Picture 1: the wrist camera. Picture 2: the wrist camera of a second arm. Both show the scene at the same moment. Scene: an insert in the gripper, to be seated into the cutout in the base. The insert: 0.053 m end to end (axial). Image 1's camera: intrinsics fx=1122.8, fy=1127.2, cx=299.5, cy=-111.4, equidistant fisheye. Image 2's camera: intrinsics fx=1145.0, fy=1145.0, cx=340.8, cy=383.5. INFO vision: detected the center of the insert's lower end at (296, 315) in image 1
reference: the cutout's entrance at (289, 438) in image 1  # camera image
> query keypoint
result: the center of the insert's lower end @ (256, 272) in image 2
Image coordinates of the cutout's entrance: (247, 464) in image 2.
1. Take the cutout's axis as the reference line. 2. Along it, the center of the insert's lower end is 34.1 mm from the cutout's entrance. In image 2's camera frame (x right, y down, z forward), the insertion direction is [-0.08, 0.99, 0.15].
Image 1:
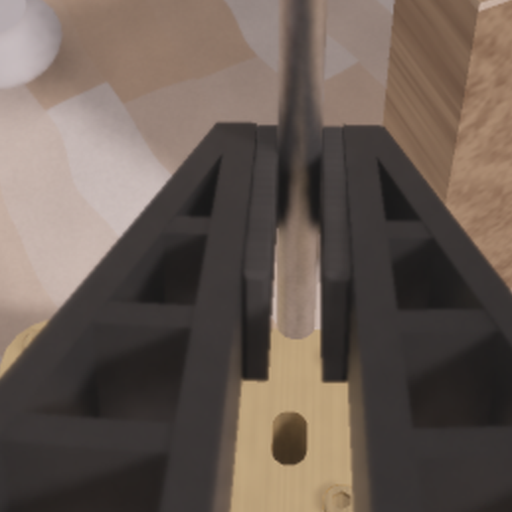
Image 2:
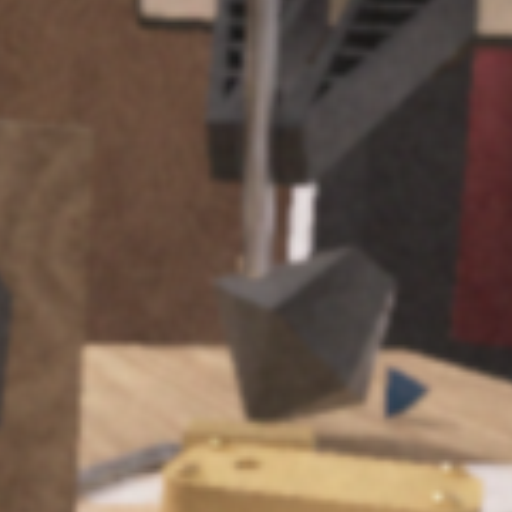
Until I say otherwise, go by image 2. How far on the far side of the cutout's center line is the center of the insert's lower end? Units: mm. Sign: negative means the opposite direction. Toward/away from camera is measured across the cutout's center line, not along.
0
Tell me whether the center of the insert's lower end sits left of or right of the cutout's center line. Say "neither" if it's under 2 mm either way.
neither
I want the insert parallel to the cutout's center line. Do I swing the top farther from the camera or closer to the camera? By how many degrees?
9.5 degrees farther
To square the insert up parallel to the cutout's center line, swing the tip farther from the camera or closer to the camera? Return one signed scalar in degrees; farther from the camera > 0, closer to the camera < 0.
-9.5
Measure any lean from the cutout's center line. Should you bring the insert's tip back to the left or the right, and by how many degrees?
The left, 2.4°
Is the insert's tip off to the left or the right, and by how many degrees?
The right, 2.4°
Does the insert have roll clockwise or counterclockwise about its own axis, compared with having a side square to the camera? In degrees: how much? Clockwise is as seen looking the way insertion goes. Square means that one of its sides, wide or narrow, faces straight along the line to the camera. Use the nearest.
Can't tell exactly from this view: somewhere between 51.0 degrees clockwise and 6.0 degrees clockwise. A closer look or another angle would help.
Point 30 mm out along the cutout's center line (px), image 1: (289, 335)
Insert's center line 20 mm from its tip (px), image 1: (298, 188)
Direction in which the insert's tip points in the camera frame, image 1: [-0.02, 0.88, 0.48]
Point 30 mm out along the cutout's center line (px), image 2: (259, 296)
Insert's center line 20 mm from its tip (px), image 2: (259, 156)
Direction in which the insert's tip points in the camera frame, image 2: [-0.05, 0.95, 0.31]
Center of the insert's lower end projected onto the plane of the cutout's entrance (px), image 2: (243, 464)
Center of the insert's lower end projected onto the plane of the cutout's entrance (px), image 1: (294, 436)
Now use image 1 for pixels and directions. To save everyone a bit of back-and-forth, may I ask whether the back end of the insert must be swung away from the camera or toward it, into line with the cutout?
Toward
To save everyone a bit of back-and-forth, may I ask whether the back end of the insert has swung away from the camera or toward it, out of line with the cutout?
Away
